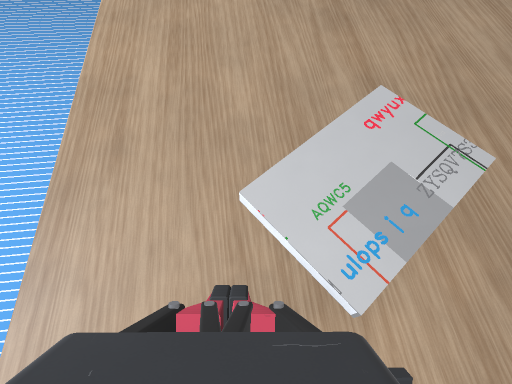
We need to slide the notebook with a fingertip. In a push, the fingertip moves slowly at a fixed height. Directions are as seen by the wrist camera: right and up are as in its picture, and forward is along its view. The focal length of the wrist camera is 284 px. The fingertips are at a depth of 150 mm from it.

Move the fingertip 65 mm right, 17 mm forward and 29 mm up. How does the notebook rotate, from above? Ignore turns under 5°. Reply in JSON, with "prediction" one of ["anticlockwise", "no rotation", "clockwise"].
{"prediction": "anticlockwise"}

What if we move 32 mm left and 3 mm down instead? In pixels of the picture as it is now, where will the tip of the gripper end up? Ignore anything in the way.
(170, 309)

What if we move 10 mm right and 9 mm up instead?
(249, 287)

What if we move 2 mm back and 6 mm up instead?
(230, 294)
